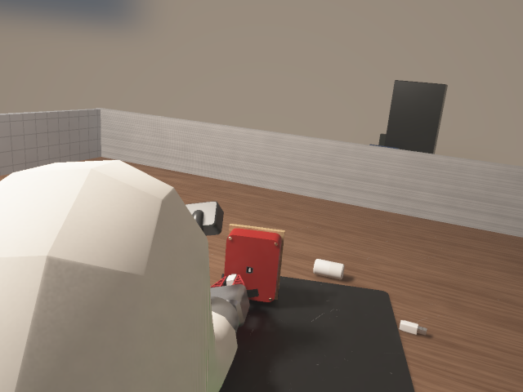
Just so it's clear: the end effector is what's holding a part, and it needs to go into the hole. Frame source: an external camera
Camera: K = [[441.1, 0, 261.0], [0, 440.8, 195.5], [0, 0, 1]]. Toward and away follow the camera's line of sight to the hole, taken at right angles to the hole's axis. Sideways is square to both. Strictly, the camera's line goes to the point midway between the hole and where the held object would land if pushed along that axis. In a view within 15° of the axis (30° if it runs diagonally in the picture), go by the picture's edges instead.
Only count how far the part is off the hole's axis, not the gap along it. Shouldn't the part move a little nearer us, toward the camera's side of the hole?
Yes
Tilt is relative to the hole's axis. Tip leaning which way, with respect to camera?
Away from the camera.
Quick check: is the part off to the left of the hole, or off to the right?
It's off to the left.
